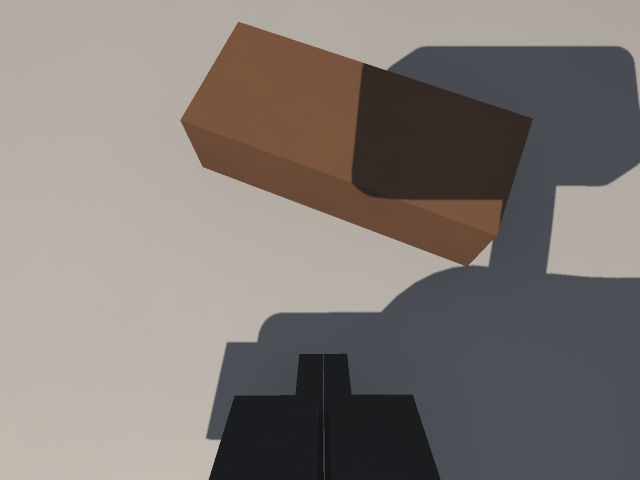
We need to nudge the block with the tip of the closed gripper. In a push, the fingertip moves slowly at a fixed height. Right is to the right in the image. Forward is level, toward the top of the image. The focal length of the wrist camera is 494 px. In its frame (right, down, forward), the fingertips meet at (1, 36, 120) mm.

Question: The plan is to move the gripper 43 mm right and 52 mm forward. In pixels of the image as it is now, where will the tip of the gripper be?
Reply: (478, 193)

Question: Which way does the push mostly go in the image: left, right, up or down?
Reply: up

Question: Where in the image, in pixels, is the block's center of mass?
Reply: (353, 144)

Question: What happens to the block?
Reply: It slides, and turns counterclockwise by about 30° (seen from above).

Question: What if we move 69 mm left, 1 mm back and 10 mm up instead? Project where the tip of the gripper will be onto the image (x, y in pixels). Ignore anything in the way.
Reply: (15, 390)
